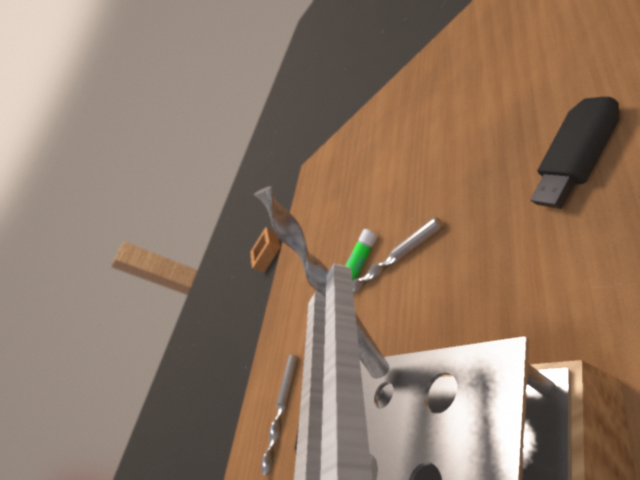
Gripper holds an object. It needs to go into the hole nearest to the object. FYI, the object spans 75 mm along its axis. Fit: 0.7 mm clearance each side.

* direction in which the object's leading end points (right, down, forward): [0.50, 0.80, 0.34]
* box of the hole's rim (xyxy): [374, 382, 392, 407]
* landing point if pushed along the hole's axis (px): (387, 375)
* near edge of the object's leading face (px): (385, 374)
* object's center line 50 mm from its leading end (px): (307, 259)
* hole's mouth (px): (383, 394)

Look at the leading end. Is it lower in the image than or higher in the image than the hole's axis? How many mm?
higher, 6.2 mm

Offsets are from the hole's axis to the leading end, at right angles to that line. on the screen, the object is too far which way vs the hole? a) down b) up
b
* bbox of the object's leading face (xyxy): [372, 364, 388, 378]
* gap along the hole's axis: 3.5 mm
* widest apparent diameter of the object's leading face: 17 px
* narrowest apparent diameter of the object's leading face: 12 px
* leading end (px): (380, 371)

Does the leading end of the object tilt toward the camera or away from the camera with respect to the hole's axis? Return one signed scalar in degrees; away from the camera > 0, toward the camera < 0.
+8

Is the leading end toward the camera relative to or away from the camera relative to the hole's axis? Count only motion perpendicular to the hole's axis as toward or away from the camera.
away

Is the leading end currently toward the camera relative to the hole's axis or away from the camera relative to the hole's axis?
away

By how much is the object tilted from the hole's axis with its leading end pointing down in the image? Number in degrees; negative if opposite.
+20

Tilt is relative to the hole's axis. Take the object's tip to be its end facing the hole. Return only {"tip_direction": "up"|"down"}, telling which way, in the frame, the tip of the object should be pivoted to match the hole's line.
{"tip_direction": "up"}
